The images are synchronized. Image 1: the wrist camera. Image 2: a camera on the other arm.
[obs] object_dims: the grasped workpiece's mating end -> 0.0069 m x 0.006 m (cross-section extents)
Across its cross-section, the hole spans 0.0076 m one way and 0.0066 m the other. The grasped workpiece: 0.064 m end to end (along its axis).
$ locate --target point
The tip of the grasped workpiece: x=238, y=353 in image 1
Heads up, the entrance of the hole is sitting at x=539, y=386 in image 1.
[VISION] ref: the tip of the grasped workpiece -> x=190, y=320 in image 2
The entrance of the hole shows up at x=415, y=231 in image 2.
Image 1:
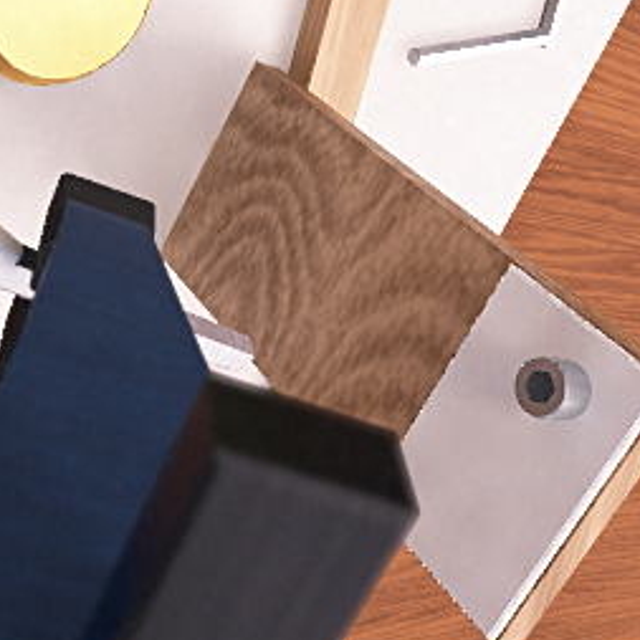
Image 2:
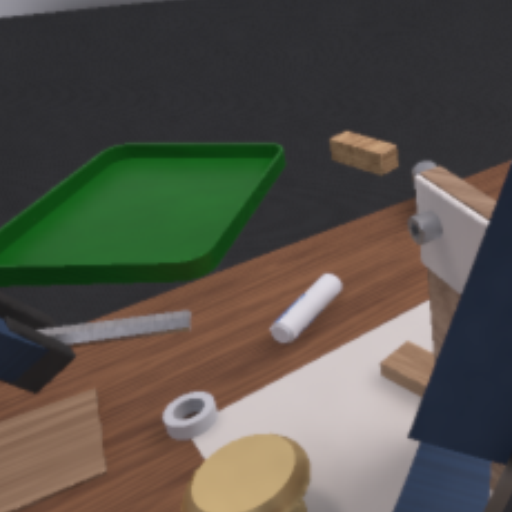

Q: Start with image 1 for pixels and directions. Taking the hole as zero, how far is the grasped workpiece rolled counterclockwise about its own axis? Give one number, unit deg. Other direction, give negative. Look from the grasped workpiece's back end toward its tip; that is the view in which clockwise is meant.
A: -2

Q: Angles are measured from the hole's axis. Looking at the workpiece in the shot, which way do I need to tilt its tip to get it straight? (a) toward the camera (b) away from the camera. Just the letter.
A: a

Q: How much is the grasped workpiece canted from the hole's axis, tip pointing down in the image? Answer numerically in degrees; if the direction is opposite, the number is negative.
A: 8

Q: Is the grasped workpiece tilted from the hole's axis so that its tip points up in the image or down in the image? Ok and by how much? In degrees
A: 8° down
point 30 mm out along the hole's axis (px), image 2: x=347, y=257
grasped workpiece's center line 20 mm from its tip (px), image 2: x=116, y=330
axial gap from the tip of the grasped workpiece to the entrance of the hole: 8.58 cm
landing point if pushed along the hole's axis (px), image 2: x=415, y=232
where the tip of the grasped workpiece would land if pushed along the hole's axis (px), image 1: x=537, y=386
